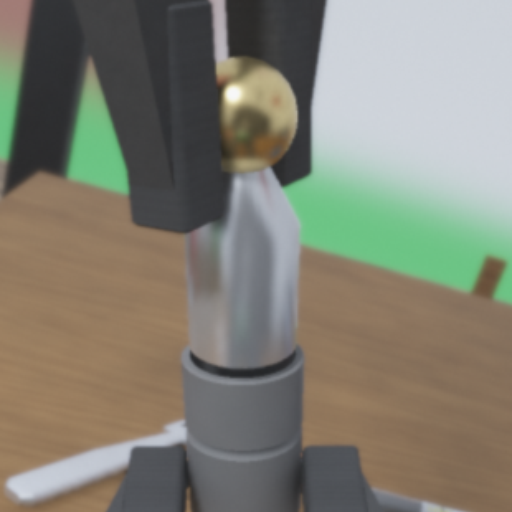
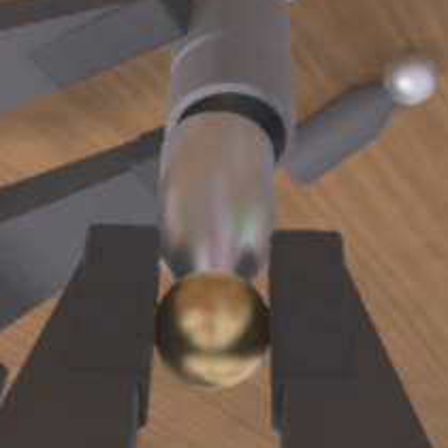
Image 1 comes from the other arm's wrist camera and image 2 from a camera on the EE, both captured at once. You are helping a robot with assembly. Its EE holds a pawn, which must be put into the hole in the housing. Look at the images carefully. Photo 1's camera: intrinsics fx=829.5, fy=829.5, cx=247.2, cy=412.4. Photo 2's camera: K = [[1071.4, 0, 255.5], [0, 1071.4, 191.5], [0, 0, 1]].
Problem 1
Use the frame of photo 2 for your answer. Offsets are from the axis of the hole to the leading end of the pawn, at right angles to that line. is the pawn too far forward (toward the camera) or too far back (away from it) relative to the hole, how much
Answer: too far back, 1.1 mm

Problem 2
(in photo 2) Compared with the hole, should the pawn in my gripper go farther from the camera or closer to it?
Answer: It should go closer to the camera.
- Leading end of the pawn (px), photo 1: (242, 345)
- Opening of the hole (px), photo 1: (242, 352)
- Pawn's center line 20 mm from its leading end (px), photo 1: (242, 212)
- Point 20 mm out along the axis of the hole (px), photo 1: (240, 223)
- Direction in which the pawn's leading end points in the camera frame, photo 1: [0.00, 0.85, 0.52]
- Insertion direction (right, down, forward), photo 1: [0.01, 0.86, 0.52]
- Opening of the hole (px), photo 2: (230, 137)
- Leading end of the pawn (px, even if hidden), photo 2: (217, 153)
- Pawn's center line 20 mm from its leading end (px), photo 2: (214, 254)
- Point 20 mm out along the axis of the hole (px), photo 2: (228, 235)
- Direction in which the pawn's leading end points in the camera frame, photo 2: [-0.01, -0.67, 0.74]
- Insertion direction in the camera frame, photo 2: [-0.01, -0.66, 0.75]
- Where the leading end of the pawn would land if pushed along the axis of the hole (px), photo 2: (218, 143)
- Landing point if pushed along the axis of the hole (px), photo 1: (242, 358)
